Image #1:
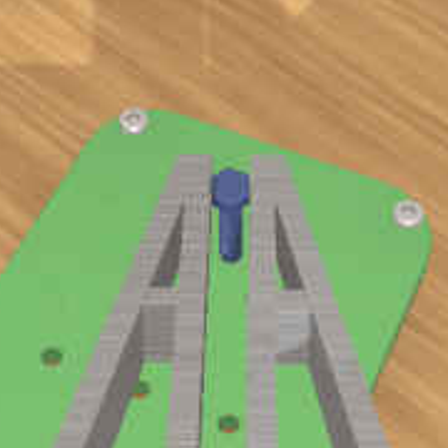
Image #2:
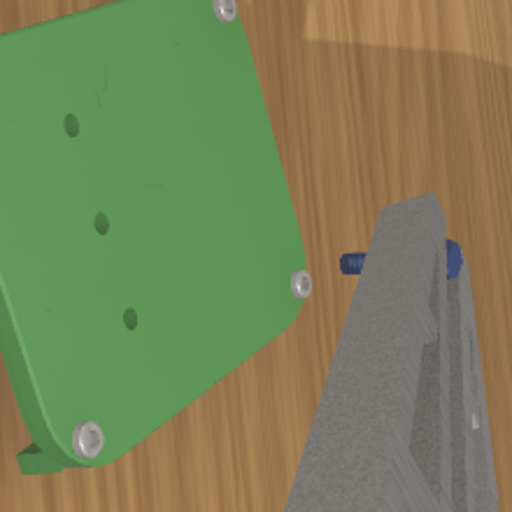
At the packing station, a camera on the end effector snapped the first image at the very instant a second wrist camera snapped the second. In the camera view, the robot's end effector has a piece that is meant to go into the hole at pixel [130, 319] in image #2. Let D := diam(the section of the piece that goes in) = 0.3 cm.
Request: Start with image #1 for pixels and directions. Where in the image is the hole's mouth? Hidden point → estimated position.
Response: [228, 424]
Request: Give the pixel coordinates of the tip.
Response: [231, 254]
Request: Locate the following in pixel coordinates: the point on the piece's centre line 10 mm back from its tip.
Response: [230, 214]
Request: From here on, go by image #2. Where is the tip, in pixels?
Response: [345, 264]
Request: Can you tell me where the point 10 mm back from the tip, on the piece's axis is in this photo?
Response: [408, 261]
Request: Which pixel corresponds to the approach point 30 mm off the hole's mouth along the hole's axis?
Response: [315, 296]
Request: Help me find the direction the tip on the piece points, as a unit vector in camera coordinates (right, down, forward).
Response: [-0.86, 0.05, 0.50]
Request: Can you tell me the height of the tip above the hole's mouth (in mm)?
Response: 32
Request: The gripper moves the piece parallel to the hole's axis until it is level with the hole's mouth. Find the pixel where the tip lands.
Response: [148, 290]
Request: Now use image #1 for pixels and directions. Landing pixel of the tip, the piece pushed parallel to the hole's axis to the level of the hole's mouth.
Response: [230, 386]
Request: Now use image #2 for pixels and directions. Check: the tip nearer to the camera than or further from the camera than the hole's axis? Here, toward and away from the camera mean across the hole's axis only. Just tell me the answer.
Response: further
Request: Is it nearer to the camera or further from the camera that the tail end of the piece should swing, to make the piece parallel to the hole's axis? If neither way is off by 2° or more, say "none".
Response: further
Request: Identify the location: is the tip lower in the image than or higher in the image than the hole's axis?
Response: higher
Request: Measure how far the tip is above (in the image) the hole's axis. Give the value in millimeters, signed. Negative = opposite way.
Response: 4
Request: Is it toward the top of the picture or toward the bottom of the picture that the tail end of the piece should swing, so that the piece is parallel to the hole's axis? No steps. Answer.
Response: up
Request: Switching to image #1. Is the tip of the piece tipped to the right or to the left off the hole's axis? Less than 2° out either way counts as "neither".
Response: neither
